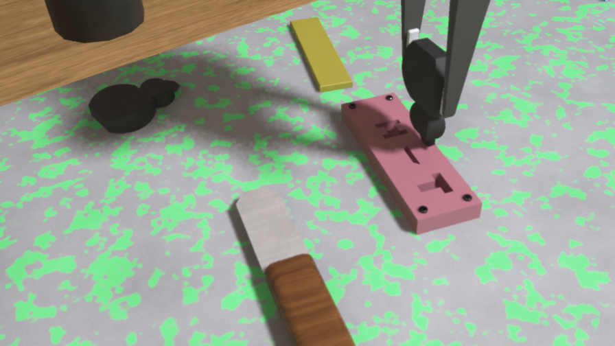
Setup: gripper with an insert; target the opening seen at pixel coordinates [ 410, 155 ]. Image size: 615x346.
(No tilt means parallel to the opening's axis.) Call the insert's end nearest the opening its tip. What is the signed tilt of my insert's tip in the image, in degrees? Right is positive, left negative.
1.8°
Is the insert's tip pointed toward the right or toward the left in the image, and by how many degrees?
Toward the right, 1.8°
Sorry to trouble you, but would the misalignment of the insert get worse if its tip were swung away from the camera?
No
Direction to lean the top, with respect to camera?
Toward the camera.
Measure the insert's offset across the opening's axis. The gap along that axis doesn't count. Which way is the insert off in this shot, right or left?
It's off to the right.
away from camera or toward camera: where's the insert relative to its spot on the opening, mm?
away from camera, 10.9 mm
